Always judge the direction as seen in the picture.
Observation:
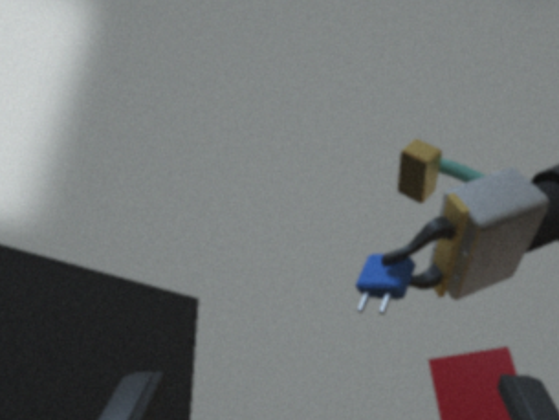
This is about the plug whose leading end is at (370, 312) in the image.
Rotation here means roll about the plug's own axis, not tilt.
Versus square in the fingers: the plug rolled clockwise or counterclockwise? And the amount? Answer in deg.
31.6° counterclockwise
